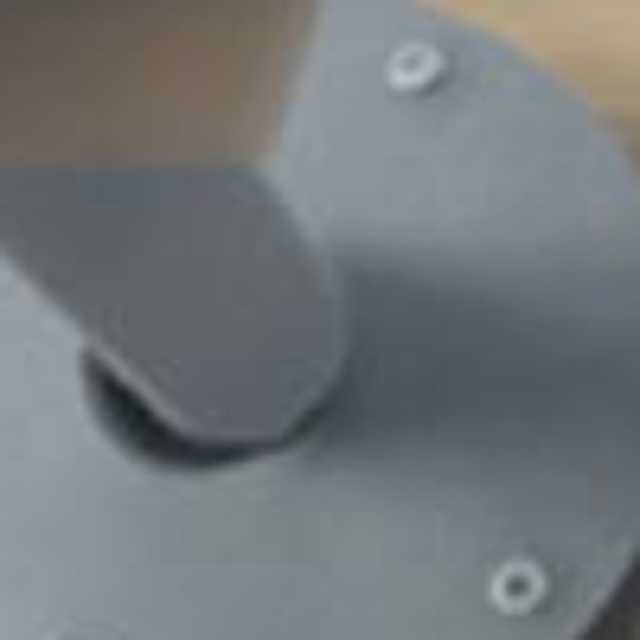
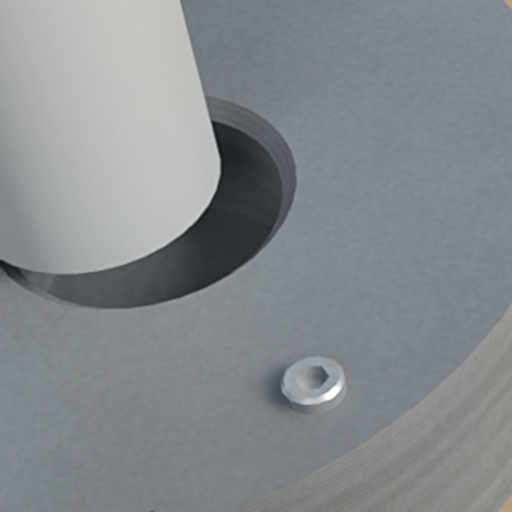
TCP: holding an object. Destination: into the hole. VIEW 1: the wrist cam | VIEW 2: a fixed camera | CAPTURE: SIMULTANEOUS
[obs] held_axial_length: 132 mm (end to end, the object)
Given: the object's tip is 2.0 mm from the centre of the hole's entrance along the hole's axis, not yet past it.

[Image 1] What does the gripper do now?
Shift the object 4 mm left. Then guide it straight in.
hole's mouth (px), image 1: (209, 348)
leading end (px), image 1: (240, 335)
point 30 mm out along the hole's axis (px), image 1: (121, 250)
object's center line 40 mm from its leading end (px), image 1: (121, 195)
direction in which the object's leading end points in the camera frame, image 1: [0.38, 0.46, 0.80]
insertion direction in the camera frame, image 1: [0.38, 0.46, 0.80]
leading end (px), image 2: (93, 183)
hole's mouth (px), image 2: (141, 196)
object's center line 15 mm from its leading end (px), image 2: (54, 60)
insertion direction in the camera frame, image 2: [0.08, 0.69, 0.72]
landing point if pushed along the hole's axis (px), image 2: (98, 198)
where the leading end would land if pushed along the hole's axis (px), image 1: (245, 341)

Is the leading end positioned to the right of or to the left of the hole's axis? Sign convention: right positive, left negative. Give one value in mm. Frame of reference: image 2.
-4

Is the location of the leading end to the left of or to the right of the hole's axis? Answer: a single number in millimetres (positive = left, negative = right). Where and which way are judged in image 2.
4
